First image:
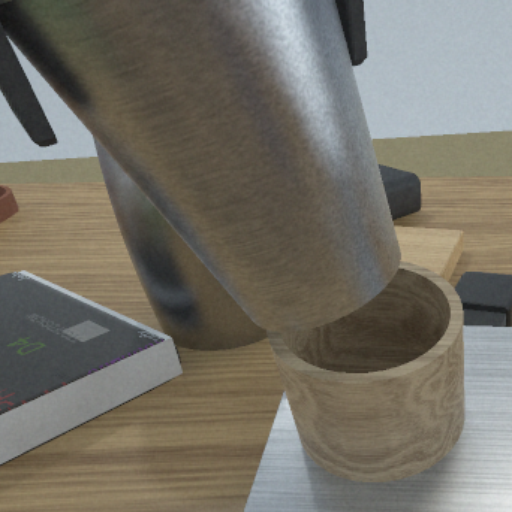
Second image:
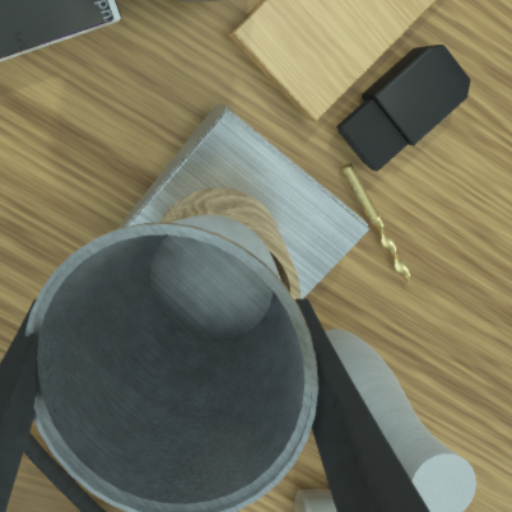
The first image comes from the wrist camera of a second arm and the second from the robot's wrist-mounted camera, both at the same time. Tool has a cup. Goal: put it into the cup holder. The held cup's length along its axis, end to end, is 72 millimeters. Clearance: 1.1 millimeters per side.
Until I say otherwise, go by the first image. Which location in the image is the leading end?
x=324, y=278
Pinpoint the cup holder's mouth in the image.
x=365, y=314
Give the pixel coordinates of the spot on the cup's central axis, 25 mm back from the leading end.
x=275, y=184
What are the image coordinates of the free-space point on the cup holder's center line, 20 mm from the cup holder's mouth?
x=354, y=244
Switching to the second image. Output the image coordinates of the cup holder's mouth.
x=224, y=297
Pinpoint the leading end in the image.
x=211, y=279
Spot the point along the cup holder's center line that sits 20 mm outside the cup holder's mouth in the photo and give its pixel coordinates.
x=230, y=330
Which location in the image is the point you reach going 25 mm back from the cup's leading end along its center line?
x=199, y=303
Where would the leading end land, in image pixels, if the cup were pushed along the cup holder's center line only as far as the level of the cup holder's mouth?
x=209, y=269
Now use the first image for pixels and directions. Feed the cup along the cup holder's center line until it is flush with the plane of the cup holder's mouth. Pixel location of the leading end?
x=329, y=302
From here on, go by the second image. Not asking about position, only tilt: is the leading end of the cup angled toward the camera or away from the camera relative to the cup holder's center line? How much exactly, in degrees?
Away, 12.9°
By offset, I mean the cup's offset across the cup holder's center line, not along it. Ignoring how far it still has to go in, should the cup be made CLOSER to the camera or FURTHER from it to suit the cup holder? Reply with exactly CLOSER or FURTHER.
FURTHER
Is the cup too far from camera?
No
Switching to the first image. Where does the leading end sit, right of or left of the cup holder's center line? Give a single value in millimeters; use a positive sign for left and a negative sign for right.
8
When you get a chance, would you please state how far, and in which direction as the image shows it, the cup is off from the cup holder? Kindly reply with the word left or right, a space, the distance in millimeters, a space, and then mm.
left 8 mm
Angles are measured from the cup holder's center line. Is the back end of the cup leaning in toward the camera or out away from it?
away
